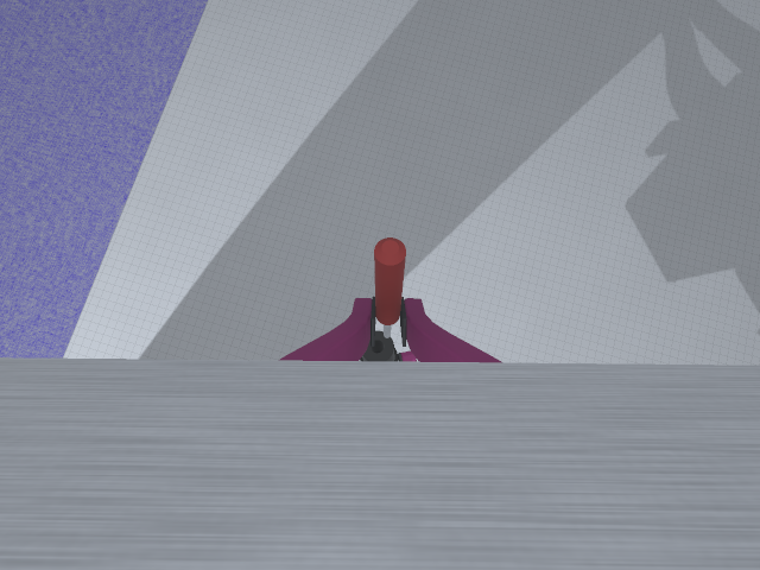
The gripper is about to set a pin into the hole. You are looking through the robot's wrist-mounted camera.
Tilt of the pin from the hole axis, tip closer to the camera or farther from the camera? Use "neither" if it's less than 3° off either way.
neither

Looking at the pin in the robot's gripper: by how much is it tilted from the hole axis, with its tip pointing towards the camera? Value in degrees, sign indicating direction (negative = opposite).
+1

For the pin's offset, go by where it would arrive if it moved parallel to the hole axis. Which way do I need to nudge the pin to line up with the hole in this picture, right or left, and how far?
Left, 4.4 mm

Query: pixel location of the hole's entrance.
[377, 346]

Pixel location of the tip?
[387, 337]

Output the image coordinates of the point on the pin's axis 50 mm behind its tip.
[389, 283]

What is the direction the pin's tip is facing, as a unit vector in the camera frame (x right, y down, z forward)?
[0.00, 0.43, 0.90]

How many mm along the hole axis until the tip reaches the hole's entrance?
11.8 mm

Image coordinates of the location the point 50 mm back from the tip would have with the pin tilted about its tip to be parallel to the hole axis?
[382, 286]

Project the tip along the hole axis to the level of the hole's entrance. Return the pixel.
[387, 346]
